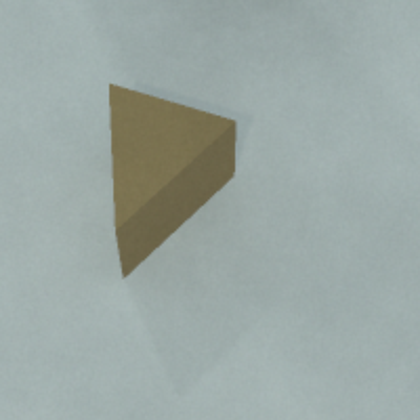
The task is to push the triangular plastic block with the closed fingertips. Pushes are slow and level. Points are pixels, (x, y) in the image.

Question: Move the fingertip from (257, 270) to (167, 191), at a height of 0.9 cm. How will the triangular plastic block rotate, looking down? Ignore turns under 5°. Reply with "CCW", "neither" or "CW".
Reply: neither
